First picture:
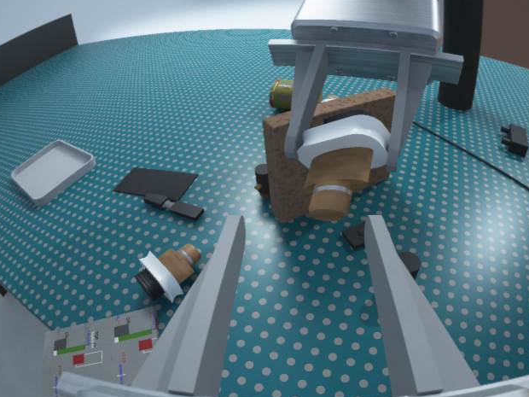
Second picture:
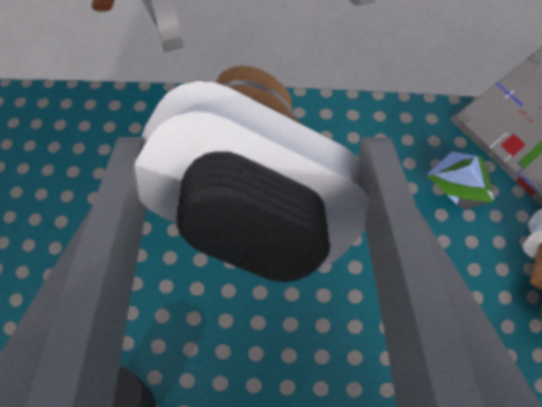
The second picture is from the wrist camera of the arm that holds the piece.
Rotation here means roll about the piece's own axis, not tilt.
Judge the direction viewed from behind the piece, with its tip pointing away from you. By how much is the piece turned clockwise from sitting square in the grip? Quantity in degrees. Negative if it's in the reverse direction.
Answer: 31
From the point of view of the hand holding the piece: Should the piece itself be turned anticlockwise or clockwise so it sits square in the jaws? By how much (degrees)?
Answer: anticlockwise, 31 degrees
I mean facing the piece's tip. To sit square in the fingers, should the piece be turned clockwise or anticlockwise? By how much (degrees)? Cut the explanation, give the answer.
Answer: clockwise, 31 degrees
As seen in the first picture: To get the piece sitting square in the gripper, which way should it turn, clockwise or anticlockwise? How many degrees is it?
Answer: clockwise, 31 degrees
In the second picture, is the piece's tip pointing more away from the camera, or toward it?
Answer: away
